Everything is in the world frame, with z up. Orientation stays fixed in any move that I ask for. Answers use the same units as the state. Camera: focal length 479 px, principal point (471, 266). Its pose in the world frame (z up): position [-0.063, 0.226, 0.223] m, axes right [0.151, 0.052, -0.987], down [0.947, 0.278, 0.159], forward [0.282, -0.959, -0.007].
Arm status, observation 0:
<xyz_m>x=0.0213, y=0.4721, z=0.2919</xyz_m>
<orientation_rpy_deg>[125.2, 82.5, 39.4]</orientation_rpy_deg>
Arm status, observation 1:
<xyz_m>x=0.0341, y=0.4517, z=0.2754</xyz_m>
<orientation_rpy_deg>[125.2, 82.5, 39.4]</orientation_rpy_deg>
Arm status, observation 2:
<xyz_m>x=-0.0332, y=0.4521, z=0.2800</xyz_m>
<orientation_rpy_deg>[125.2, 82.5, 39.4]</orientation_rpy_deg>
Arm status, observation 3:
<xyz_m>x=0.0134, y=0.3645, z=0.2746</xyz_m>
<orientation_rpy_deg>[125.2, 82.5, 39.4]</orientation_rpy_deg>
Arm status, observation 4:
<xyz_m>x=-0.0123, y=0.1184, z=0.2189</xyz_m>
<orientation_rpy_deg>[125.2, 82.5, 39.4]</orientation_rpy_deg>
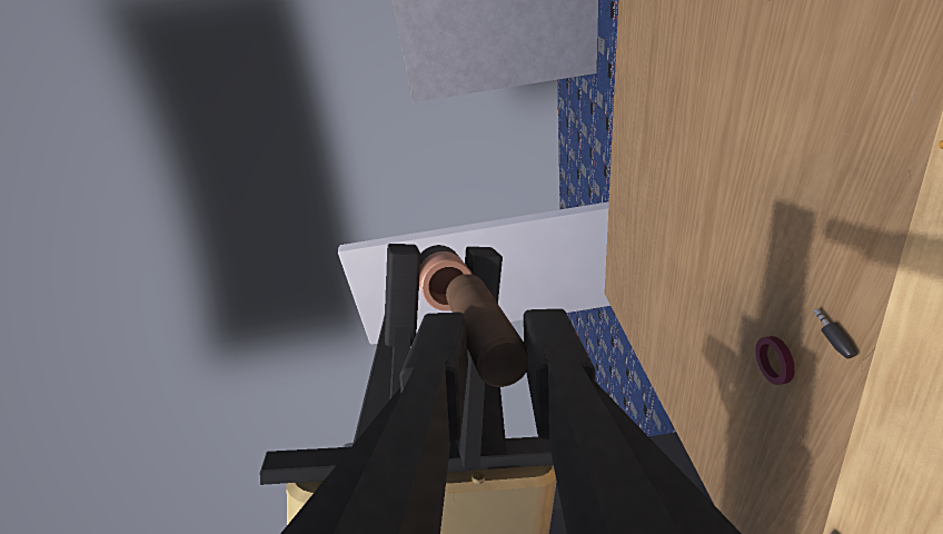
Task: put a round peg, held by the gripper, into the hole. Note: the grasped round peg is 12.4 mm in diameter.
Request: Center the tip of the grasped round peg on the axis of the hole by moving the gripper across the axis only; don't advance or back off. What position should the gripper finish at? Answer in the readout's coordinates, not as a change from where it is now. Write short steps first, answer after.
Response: Now at x=-0.0123, y=0.1184, z=0.2189
Move by x=0.0001, y=0.0006, z=0.0038
x: -0.0123 + 0.0001 = -0.0122
y: 0.1184 + 0.0006 = 0.1190
z: 0.2189 + 0.0038 = 0.2227
So: x=-0.0122, y=0.1190, z=0.2227

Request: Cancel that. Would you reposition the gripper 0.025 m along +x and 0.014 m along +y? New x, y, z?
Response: x=0.0127, y=0.1324, z=0.2189

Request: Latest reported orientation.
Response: [125.2, 82.5, 39.4]
